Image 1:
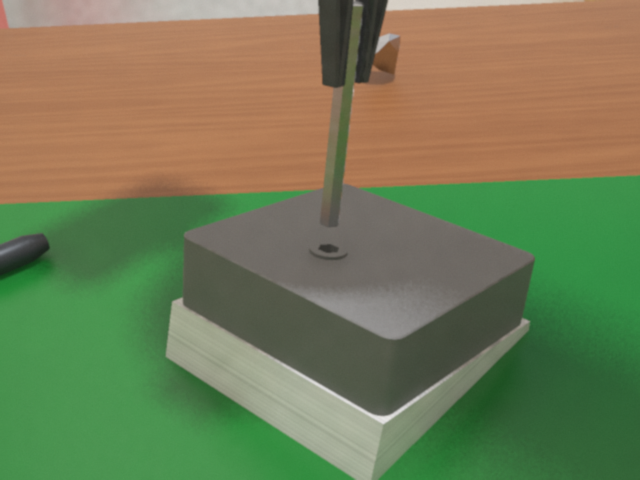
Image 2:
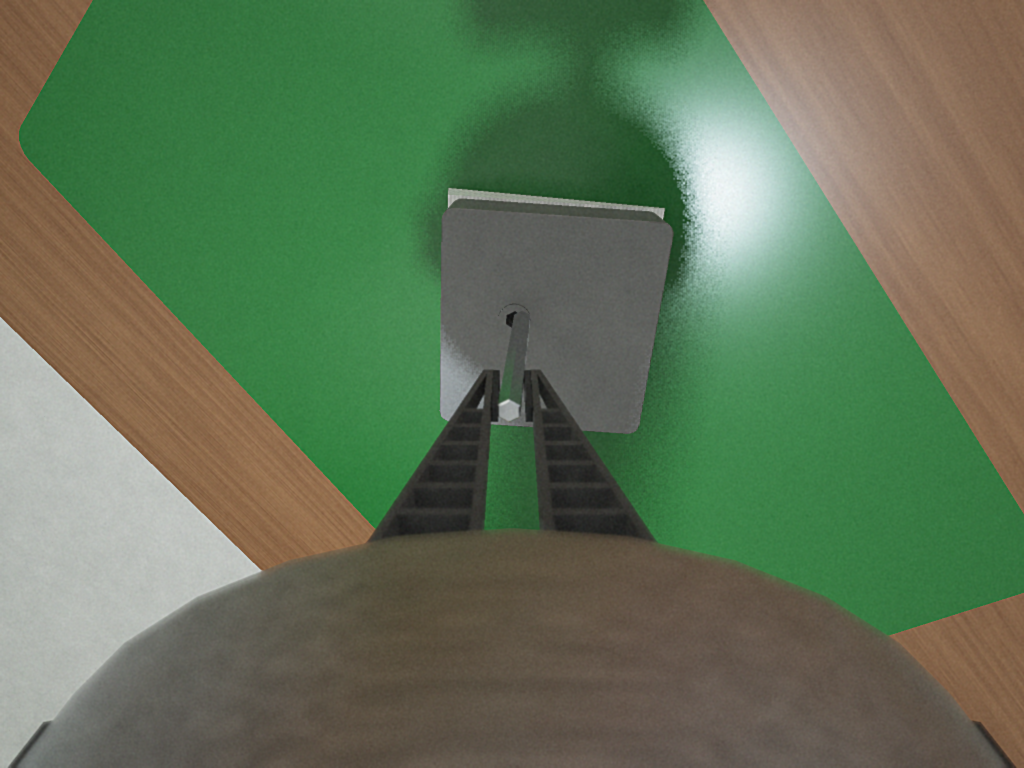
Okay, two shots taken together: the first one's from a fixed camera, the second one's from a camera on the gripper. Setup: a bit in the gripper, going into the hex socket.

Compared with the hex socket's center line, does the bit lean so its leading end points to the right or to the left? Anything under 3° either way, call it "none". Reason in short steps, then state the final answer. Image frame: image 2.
Leading end at (522, 318)
50 mm back along its center line: (512, 388)
If it were straight, that would be at (519, 383)
The difference has a component of 6.7 px to the left
At about 3.98 px/mm, that's 6.7 / 3.98 = 1.7 mm
Its back end leans asin(1.7 / 50) = 2° that way, so its leading end points to the right
Answer: none

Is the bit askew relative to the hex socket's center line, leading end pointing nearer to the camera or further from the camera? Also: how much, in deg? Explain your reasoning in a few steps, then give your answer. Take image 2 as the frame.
If it were straight, the bit would be seen about 19° from end-on
It's seen about 21° from end-on
Its back end leans 21 - 19 = 2° further from the camera, so its leading end points nearer to the camera
Answer: 2° nearer

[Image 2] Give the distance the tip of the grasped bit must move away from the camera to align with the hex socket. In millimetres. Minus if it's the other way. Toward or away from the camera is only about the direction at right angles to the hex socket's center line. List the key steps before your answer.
Image 2: leading end at (522, 318), hex socket at (514, 320)
Image 1: leading end at (329, 223), hex socket at (328, 248)
Let g be the gap along the axis, d the offset away from image 2's camera, and s the offset to the right in image 2
s ≈ 2.6 mm
In image 2 it looks -0.6 mm out along the axis: 0.33 g + 0.95 d - 0.02 s = -0.6
In image 1 it looks 7.1 mm out along the axis: 0.91 g - 0.25 d + 0.33 s = 7.1
Solving: g = 6.1 mm, d = -2.7 mm
Answer: +2.7

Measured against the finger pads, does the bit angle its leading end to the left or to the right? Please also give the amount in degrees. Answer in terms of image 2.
4° right
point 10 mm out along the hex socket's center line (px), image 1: (332, 216)
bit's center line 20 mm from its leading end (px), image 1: (336, 158)
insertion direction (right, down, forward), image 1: [-0.09, 0.91, 0.41]
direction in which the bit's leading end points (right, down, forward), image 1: [-0.09, 0.89, 0.45]
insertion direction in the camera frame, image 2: [0.03, -0.43, 0.90]
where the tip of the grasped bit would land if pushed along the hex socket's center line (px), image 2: (522, 313)
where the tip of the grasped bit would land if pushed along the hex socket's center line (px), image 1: (327, 242)
